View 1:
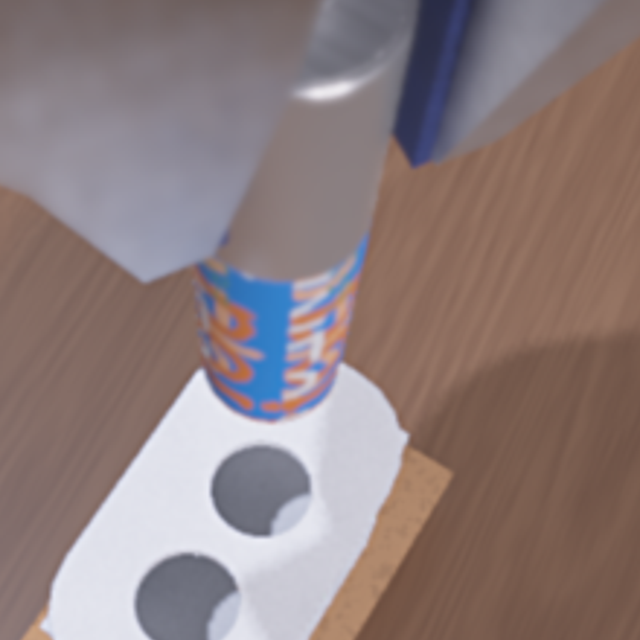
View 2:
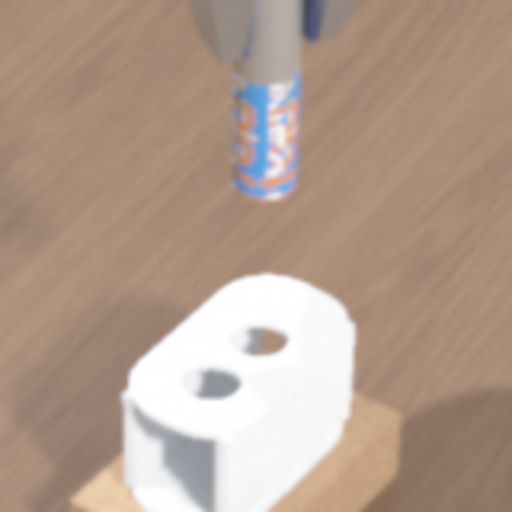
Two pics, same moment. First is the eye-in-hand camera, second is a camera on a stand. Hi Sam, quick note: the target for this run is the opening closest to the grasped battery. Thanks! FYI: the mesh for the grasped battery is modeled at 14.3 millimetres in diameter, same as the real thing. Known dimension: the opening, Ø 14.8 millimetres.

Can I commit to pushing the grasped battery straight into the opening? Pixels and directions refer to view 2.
Yes. It's lined up and straight, so slide it straight in.
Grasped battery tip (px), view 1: (270, 361)
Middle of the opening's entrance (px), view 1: (261, 488)
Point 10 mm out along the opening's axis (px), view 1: (262, 465)
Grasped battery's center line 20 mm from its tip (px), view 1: (276, 260)
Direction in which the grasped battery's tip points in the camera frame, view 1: [-0.10, 0.25, 0.96]
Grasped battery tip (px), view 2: (263, 183)
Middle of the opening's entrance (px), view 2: (259, 338)
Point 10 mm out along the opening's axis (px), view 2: (260, 303)
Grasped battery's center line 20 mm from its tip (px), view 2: (265, 104)
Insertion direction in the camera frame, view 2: [-0.01, 0.64, 0.77]
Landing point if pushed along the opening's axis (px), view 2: (259, 338)
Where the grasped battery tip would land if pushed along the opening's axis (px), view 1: (262, 488)
